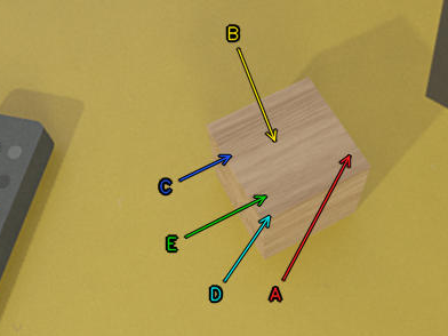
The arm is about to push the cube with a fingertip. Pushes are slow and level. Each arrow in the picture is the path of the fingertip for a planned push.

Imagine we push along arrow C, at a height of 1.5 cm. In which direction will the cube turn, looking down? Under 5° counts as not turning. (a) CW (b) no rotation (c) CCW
a
